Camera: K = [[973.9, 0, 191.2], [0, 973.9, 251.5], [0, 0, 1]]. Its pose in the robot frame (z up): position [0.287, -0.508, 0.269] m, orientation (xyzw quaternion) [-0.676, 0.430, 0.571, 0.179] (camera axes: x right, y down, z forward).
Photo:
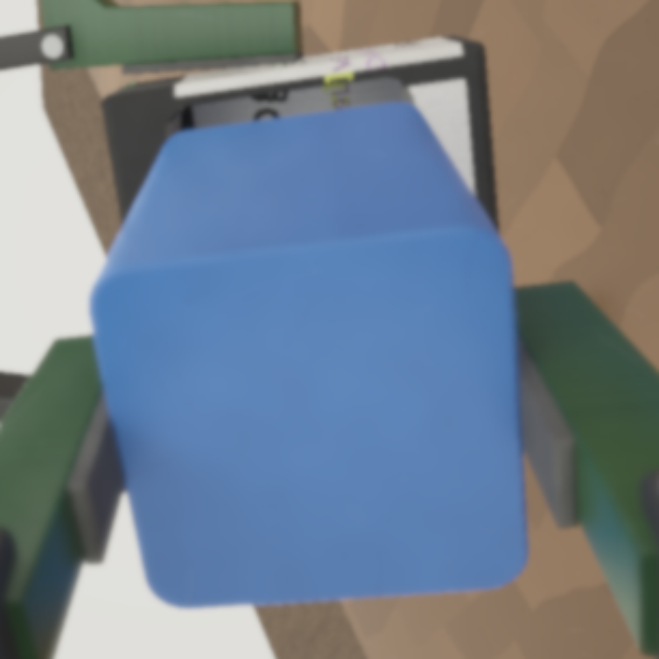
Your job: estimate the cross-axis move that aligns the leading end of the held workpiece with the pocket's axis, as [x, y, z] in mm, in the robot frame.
[0.1, 0.3, 0.4]
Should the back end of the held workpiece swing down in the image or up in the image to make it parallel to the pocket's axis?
up
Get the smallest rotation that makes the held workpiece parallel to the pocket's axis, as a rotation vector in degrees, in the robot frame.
[0, 2, 4]
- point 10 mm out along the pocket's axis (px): (301, 225)
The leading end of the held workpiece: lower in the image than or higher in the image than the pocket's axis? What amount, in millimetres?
lower, 0.1 mm
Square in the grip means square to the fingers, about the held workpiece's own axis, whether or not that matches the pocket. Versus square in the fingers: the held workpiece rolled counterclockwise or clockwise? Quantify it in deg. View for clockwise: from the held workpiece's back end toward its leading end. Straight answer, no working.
0°
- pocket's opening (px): (300, 213)
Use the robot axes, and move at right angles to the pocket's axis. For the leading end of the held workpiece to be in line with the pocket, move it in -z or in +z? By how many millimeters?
+z, 0.4 mm
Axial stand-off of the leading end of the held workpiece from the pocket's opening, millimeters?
Hard to tell from nearly end-on: probably 17 to 36 mm. A side view would help.
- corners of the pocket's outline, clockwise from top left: (160, 108), (413, 72), (436, 315), (197, 341)
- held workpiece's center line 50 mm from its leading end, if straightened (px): (310, 346)
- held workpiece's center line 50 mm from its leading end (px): (311, 380)
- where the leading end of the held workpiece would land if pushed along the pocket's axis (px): (303, 213)
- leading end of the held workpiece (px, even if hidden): (304, 241)
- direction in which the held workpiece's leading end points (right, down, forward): [0.09, -0.34, 0.94]
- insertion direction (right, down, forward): [0.10, -0.25, 0.96]
